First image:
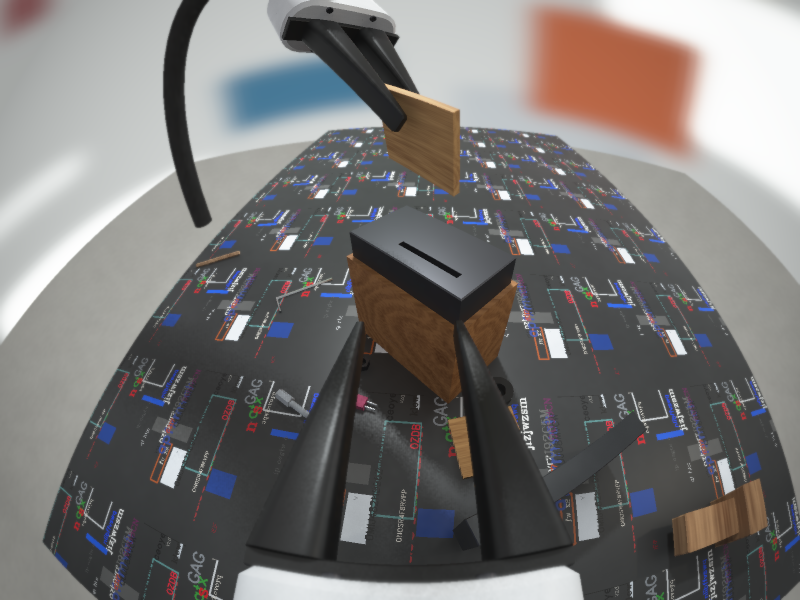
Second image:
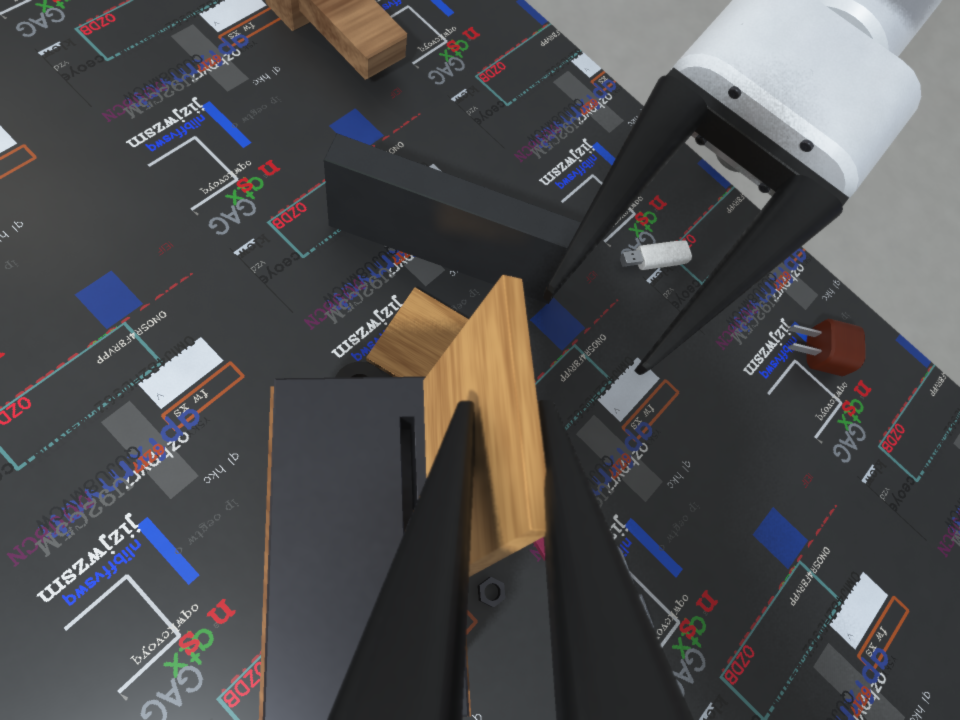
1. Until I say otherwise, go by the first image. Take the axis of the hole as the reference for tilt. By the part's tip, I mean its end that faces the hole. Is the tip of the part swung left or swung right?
It's swung right.

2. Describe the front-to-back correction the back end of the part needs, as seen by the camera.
Leaning away from the camera

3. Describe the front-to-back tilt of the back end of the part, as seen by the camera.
Leaning toward the camera

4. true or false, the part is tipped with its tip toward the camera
false

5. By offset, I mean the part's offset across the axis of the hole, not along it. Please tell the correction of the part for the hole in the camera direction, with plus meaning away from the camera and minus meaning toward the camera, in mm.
-1.3 mm

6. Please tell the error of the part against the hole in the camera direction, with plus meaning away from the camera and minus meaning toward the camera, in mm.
+1.3 mm

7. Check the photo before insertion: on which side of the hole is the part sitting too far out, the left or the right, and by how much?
The left, 4.0 mm

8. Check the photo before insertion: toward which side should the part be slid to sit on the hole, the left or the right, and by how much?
The right, 4.0 mm

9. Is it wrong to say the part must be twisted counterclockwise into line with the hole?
No
